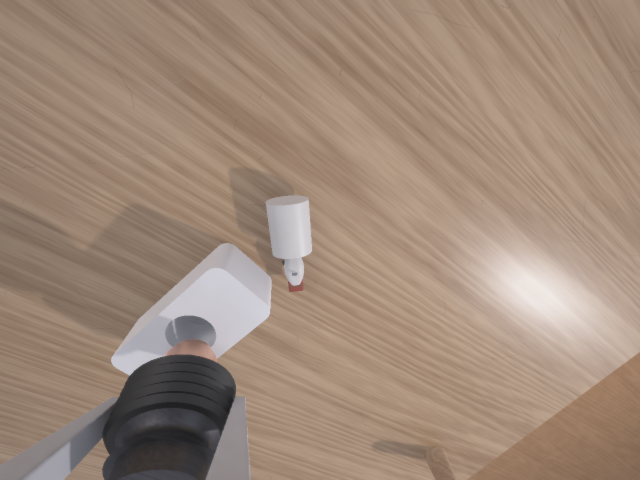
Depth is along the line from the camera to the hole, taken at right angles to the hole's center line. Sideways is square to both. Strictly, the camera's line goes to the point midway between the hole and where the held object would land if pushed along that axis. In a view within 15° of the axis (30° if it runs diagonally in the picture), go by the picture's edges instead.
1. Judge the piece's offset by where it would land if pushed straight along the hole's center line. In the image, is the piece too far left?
No
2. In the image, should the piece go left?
Yes
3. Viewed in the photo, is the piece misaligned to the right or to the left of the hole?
Right
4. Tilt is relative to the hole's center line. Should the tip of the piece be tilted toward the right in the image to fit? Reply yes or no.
yes
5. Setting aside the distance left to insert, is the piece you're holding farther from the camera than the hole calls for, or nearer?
Farther
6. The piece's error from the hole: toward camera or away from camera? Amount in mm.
Away from camera, 8.2 mm.
